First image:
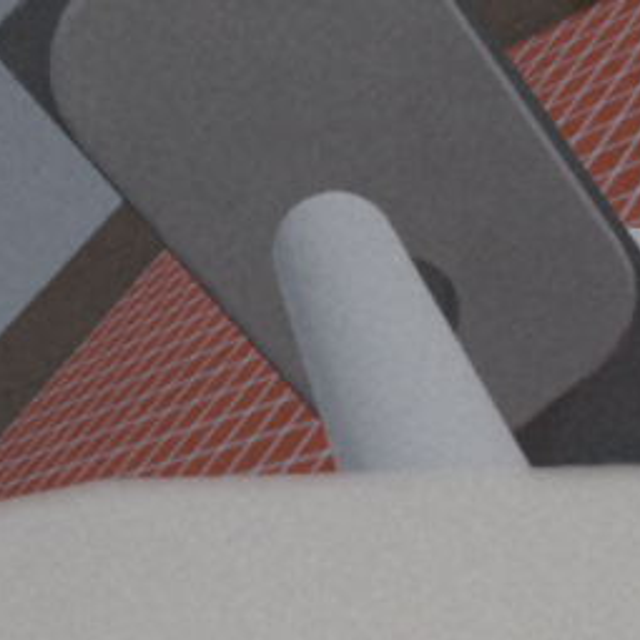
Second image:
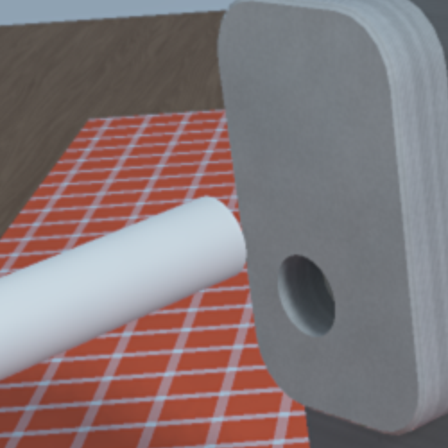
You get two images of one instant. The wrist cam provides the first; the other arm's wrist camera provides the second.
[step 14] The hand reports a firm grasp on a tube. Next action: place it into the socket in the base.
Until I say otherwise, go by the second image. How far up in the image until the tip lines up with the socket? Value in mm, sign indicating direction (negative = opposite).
-14.7
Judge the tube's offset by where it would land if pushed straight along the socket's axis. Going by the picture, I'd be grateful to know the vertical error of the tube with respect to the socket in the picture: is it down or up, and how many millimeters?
Up, 14.7 mm
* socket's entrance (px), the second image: [306, 296]
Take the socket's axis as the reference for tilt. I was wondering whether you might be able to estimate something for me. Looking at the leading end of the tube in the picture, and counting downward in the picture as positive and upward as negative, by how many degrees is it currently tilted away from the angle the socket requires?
-3°
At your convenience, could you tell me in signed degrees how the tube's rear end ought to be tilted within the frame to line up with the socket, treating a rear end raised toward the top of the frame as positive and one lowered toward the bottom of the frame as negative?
+3°
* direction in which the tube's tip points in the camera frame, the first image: [-0.21, -0.50, 0.84]
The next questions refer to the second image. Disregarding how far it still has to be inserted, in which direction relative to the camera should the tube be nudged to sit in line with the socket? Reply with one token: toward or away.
away
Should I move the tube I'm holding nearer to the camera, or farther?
I should move it farther.
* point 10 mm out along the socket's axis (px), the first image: [411, 339]
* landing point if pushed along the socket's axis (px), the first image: [322, 217]
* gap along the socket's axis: 17.4 mm
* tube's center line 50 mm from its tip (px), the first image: [413, 433]
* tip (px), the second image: [217, 236]
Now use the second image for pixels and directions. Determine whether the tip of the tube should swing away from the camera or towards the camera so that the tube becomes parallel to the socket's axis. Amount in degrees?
away, 1 degree
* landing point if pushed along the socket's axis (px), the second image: [295, 210]
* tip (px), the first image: [335, 254]
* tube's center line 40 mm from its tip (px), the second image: [18, 321]
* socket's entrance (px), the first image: [401, 314]
